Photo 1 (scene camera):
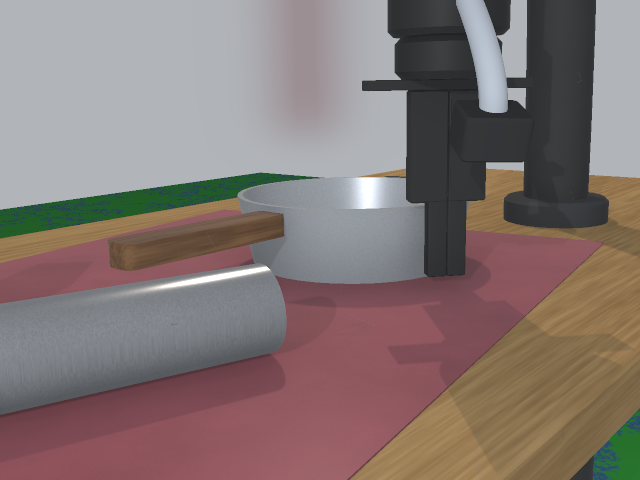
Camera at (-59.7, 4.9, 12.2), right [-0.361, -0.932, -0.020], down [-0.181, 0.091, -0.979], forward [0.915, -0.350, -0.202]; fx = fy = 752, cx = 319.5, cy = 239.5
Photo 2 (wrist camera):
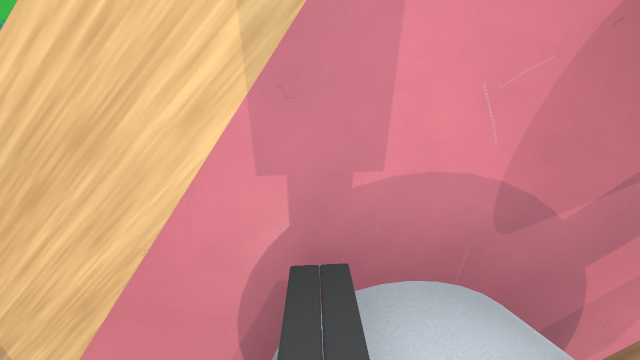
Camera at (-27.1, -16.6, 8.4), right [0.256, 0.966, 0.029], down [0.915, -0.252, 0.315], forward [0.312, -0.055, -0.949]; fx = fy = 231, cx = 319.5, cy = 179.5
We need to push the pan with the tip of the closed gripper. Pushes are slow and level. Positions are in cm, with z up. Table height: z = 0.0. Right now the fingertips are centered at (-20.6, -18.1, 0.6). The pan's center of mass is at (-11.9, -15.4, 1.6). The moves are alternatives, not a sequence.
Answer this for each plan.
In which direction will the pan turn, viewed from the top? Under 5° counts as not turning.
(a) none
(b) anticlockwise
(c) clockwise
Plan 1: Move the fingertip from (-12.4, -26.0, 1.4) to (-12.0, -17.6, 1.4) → a
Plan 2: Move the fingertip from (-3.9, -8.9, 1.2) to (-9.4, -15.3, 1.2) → c
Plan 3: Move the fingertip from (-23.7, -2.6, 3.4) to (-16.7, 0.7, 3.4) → c
